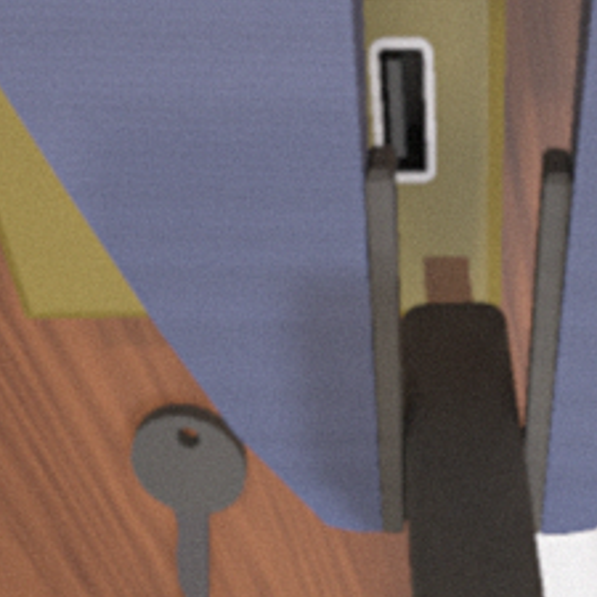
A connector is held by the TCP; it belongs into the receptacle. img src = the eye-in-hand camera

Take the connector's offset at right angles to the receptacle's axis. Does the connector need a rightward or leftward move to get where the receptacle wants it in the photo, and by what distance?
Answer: Leftward, 6 mm
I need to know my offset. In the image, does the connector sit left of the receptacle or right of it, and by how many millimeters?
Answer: Right of it, 6 mm
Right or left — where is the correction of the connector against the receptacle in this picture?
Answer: Left
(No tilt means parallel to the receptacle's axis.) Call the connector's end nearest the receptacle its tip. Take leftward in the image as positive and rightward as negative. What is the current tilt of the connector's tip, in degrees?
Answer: 5°
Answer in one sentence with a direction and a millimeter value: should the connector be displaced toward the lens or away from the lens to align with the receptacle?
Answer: It should be displaced 3 mm toward the lens.
